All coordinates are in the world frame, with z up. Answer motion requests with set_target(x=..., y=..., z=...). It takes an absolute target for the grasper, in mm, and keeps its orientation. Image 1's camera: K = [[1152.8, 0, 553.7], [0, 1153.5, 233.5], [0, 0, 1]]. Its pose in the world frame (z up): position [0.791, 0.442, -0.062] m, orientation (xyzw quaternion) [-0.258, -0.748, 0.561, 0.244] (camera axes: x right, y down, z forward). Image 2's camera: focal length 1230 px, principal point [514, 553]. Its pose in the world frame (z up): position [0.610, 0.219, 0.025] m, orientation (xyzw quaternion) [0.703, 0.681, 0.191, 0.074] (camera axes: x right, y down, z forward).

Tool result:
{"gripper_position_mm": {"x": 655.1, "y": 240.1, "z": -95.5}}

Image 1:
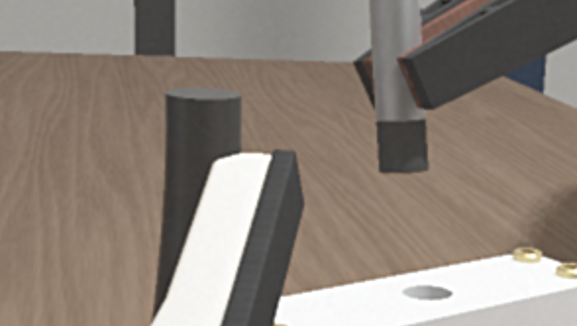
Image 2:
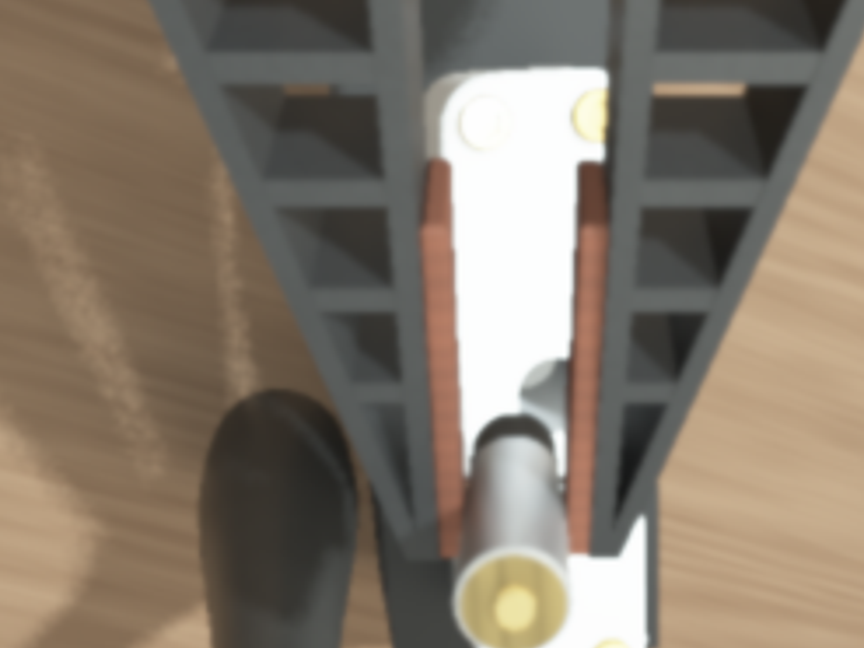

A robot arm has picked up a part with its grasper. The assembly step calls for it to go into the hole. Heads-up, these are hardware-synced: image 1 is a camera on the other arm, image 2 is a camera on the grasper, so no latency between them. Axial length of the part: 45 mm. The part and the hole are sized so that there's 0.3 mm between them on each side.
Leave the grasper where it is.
set_target(x=655.1, y=240.1, z=-95.5)

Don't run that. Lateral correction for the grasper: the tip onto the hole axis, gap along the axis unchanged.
set_target(x=654.6, y=250.0, z=-95.5)
